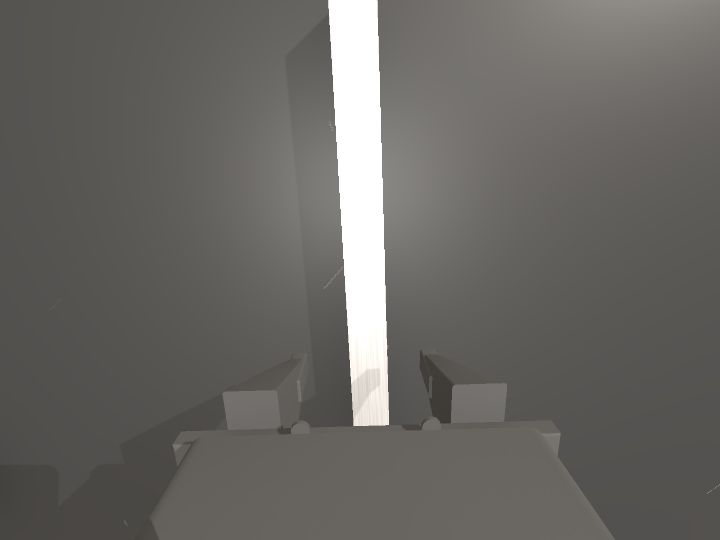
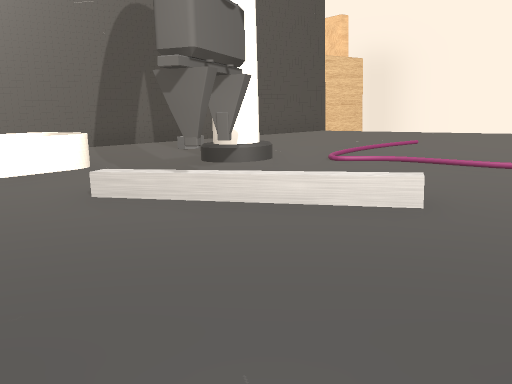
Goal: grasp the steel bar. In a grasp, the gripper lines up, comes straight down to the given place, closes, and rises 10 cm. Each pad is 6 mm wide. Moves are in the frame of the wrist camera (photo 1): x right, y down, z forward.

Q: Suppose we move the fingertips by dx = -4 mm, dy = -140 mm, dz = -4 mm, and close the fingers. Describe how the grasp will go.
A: It swings in the fingers, since they grip too far from its center of mass.
